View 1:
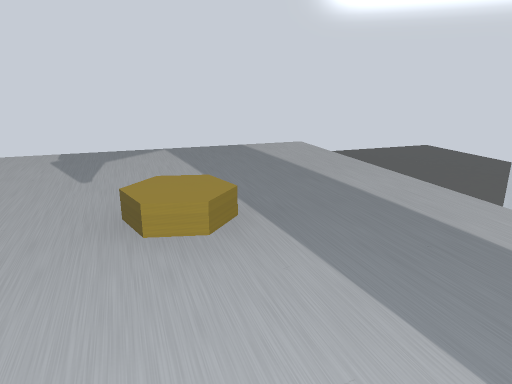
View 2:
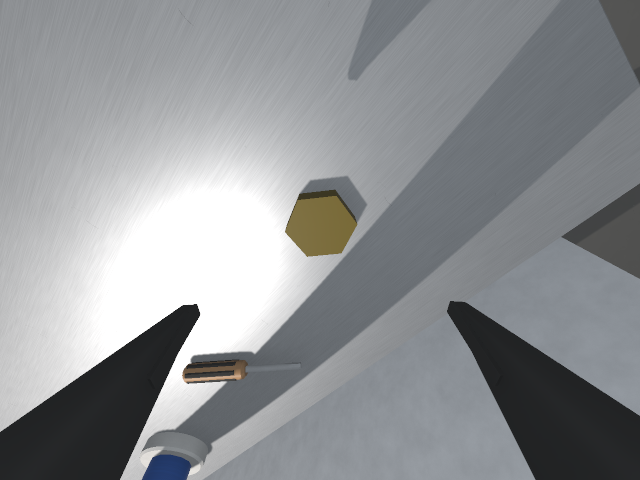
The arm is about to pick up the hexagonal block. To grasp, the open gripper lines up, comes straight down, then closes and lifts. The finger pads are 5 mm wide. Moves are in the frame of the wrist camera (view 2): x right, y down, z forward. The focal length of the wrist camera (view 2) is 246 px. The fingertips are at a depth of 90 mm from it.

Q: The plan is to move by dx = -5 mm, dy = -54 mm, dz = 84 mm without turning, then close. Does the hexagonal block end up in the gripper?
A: No

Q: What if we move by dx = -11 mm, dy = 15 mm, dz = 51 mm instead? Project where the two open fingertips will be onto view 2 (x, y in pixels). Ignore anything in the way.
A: (223, 310) and (382, 309)

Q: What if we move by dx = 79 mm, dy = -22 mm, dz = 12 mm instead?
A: (401, 248) and (621, 245)

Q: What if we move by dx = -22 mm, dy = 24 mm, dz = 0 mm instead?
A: (140, 375) and (387, 373)

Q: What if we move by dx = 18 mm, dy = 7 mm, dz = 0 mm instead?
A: (249, 327) and (498, 324)

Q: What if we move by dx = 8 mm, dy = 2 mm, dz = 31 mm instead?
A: (247, 294) and (431, 292)

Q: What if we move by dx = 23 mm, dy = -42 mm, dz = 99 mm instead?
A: (292, 218) and (411, 217)
